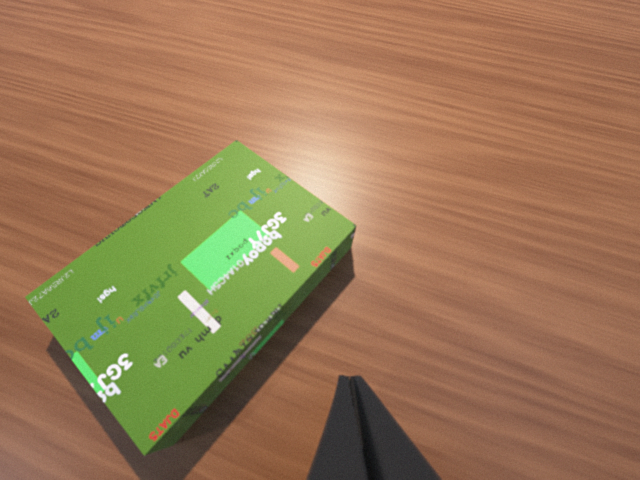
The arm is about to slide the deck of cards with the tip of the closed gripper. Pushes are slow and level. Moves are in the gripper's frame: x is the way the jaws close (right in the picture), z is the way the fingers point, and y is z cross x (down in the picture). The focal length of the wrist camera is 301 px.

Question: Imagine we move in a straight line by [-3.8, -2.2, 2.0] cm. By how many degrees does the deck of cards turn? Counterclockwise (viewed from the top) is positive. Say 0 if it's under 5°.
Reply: 0

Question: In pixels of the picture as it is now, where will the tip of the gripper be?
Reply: [238, 293]

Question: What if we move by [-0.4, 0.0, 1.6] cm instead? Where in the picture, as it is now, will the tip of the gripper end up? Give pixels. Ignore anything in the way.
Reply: [333, 357]

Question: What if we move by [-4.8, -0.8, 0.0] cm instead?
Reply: [191, 364]
